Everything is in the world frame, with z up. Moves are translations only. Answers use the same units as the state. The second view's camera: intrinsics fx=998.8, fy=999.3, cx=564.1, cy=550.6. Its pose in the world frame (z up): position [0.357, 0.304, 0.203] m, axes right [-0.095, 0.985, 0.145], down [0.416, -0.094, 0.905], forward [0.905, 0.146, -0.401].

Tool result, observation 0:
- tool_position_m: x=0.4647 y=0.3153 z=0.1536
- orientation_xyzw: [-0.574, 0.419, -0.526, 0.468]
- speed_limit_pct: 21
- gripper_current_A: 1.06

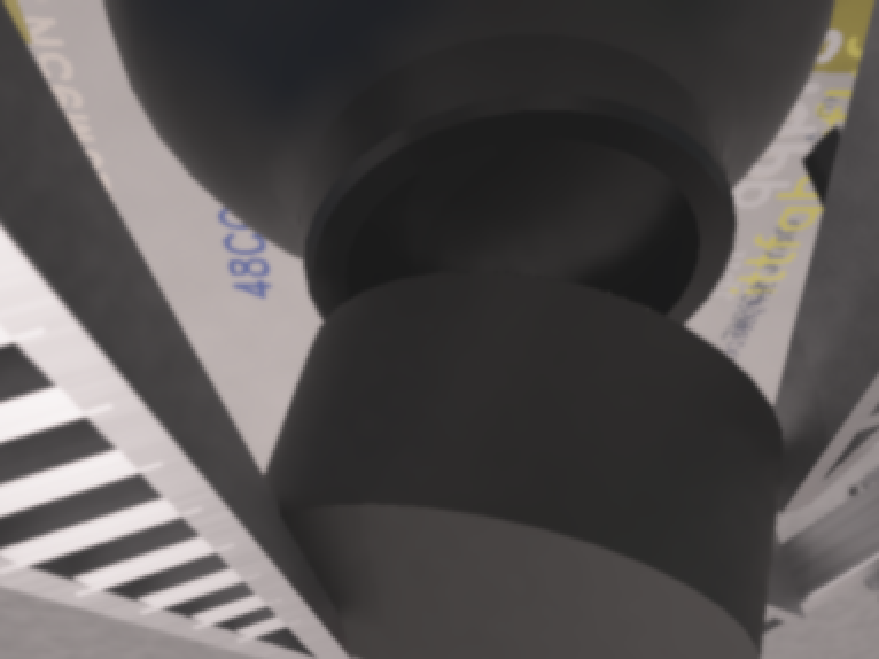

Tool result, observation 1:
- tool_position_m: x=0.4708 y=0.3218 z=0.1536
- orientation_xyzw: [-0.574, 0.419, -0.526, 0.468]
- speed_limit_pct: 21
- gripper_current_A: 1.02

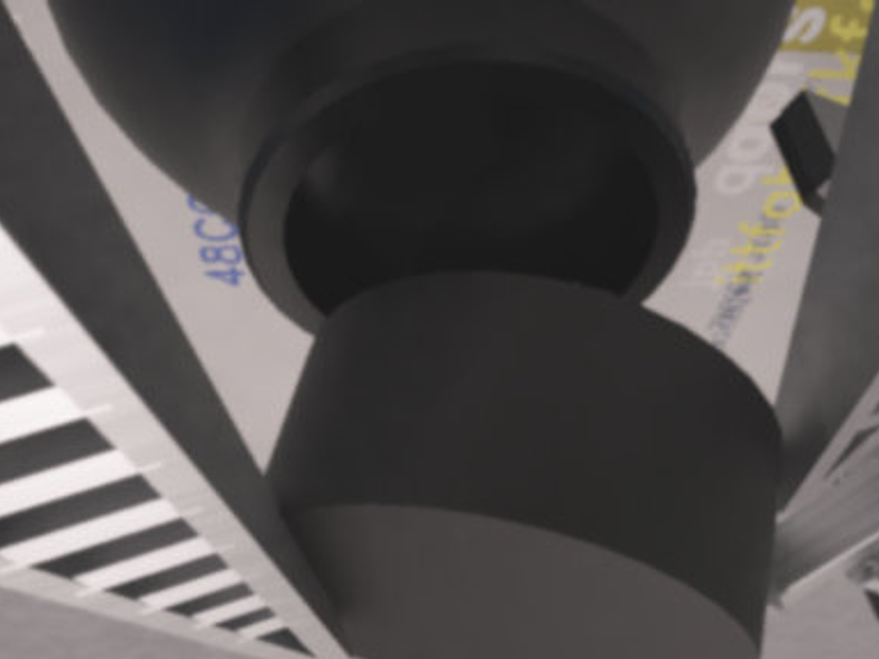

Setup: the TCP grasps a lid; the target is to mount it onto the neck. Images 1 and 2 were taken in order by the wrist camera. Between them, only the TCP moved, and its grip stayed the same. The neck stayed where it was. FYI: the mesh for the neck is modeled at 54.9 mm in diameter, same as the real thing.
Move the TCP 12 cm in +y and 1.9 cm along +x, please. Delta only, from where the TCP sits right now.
x=0.0190 y=0.1200 z=0.0000
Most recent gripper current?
1.02 A
